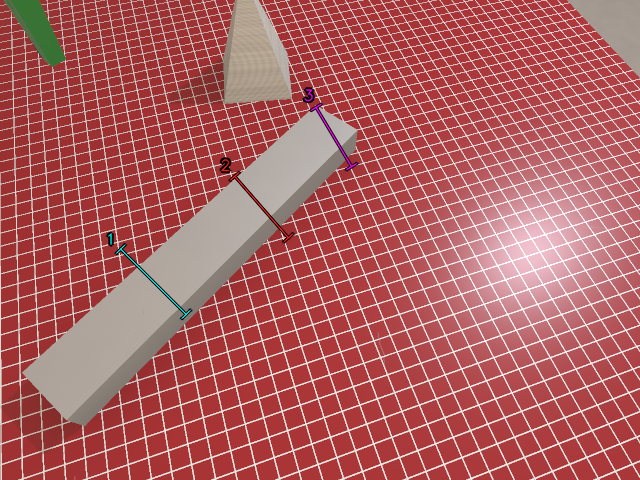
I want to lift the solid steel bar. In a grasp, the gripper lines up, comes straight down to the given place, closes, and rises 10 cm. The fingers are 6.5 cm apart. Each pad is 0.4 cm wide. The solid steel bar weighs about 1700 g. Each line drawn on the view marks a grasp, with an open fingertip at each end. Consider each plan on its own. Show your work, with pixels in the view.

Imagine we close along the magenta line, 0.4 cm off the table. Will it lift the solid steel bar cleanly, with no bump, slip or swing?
Open fingertips: (316, 107) and (351, 166)
Way in: clear.
The fingers overlap it by 1.9 cm from their tips.
They meet a corner or a slope.
That's too steep for friction to hold.
Answer: No.

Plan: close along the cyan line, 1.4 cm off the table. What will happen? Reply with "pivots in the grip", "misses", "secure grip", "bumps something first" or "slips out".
Open fingertips: (120, 249) and (186, 314)
Way in: clear.
The fingers overlap it by 0.8 cm from their tips.
Width at the pads: 3.8 cm
Once gripped, the pads press on it head-on.
Weight: about 1700 g
Center of mass: (217, 242), 4.6 cm horizontally from the middle of where it's gripped
That's more twist than the pads can resist.
Answer: pivots in the grip
